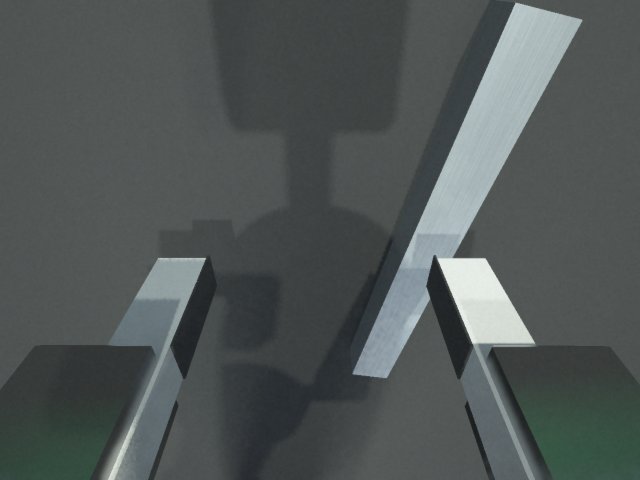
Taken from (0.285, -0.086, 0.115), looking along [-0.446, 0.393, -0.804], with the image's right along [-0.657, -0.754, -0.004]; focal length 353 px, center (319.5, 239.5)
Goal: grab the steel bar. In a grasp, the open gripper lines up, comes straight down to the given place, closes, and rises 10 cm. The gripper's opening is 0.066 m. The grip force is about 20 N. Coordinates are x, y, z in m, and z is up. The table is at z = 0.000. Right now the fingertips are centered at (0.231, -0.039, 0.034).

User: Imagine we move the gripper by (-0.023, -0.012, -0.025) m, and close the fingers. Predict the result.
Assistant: It's held firmly, and lifts cleanly.

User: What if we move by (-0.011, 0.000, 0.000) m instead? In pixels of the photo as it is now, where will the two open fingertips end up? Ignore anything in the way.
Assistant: (241, 291) and (448, 291)

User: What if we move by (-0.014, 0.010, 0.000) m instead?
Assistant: (227, 308) and (425, 308)

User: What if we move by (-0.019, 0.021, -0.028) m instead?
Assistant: (234, 276) and (393, 276)

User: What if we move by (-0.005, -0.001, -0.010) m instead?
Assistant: (235, 257) and (433, 257)
